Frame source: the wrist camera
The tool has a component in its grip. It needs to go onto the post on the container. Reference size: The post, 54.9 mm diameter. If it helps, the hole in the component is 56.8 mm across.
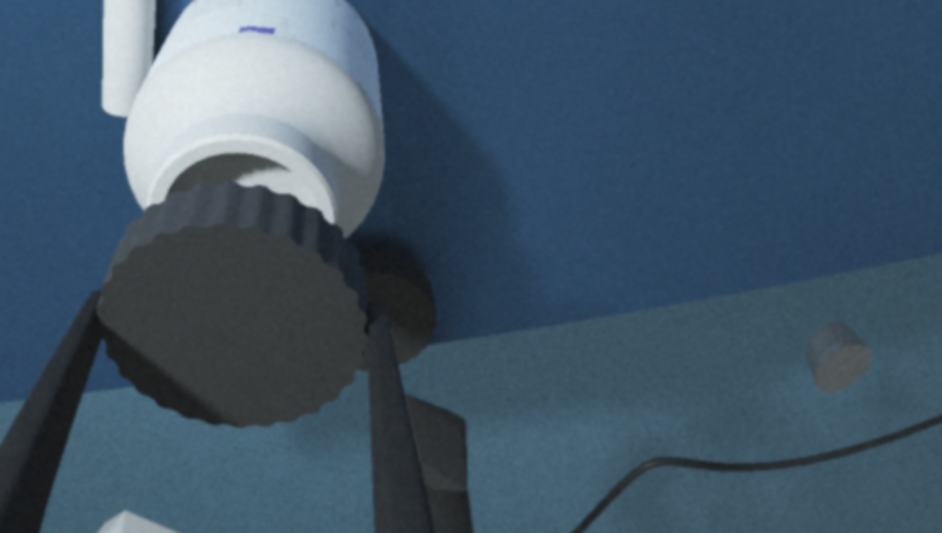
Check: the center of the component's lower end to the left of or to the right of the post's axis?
right
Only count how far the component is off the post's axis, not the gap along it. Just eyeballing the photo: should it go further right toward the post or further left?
It should go further left.
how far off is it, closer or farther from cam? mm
closer, 7.2 mm
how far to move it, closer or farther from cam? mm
farther, 7.2 mm
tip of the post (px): (240, 222)
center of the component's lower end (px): (237, 292)
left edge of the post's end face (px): (149, 205)
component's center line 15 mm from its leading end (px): (231, 334)
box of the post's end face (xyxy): [149, 139, 333, 294]
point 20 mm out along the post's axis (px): (232, 265)
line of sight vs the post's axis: 35°
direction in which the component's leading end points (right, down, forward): [-0.02, -0.61, 0.79]
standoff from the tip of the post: 0.0391 m
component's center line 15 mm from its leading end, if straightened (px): (231, 334)
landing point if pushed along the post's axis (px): (253, 202)
